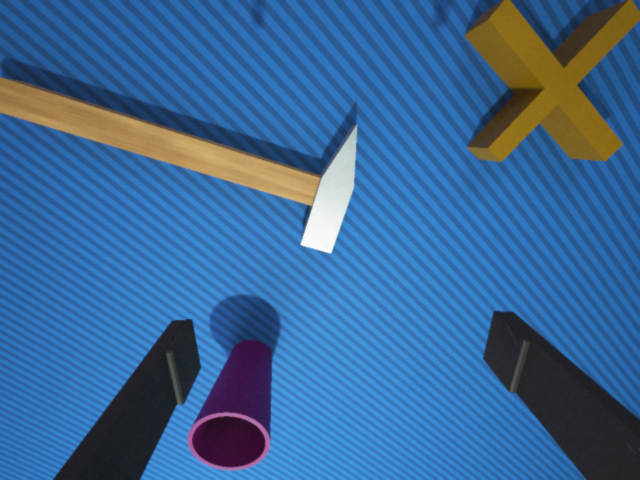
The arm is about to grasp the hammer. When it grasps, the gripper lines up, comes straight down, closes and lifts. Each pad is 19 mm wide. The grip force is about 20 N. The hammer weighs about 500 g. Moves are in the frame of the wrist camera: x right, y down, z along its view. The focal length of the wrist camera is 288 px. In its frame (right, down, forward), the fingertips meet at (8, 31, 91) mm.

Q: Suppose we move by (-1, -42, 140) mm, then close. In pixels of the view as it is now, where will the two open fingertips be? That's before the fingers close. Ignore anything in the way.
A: (270, 227) and (385, 225)

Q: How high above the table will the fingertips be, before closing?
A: 32 mm

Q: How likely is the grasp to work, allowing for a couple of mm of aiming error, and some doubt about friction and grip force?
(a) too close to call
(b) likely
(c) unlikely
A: c

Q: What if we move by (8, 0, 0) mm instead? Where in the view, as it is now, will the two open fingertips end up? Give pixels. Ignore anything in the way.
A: (223, 343) and (512, 334)

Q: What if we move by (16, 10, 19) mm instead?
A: (260, 351) and (499, 344)

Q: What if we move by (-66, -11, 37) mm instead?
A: (83, 288) and (292, 283)
